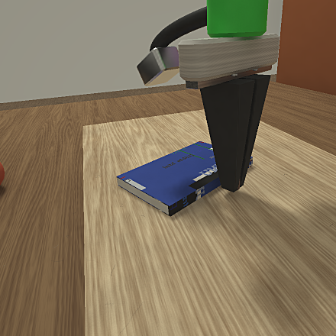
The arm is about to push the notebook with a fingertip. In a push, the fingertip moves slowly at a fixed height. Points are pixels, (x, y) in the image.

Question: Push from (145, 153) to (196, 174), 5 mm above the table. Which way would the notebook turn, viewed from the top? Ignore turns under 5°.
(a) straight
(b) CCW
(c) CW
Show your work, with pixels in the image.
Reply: In the image, it goes mostly right.
The center of mass is at (188, 170).
The push's line passes through the center of mass.
Pushing right, through the center of mass, slides it with almost no turn.
Answer: a
